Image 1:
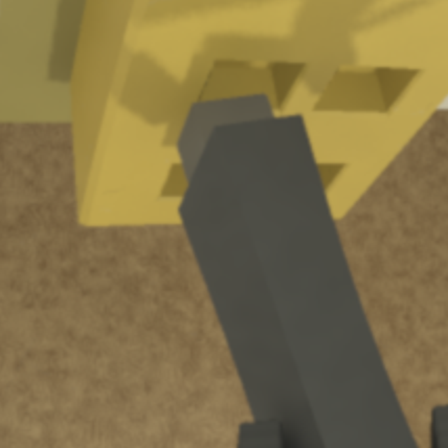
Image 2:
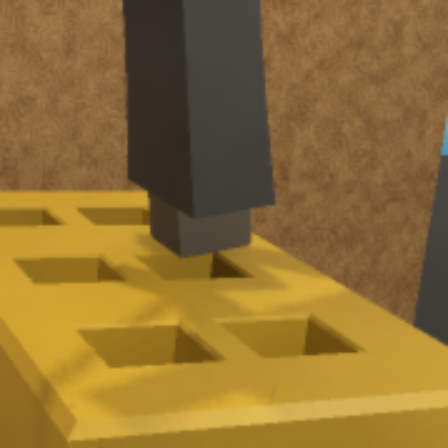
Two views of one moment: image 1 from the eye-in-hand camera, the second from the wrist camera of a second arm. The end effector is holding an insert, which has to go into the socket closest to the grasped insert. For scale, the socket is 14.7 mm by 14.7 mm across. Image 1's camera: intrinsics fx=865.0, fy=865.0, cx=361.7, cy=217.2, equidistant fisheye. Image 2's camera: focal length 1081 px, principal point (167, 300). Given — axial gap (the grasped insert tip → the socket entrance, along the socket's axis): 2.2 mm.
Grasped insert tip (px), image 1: (219, 117)
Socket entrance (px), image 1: (250, 88)
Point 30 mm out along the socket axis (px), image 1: (279, 260)
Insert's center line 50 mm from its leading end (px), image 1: (319, 407)
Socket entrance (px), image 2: (190, 264)
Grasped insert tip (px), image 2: (200, 242)
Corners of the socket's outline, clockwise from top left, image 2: (133, 253), (213, 251), (250, 276), (166, 278)
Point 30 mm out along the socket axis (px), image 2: (208, 80)
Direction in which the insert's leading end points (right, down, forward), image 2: [0.06, 0.93, 0.36]
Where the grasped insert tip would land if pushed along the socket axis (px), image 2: (199, 254)
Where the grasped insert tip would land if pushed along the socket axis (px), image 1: (218, 106)
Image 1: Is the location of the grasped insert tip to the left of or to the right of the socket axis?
Left
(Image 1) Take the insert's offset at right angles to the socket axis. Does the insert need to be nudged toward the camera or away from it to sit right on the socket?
Toward it
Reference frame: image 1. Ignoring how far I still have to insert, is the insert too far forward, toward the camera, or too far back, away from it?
It's too far back.
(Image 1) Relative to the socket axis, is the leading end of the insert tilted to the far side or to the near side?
Near side
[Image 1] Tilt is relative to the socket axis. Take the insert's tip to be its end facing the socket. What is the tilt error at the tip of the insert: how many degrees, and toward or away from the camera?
3° toward the camera
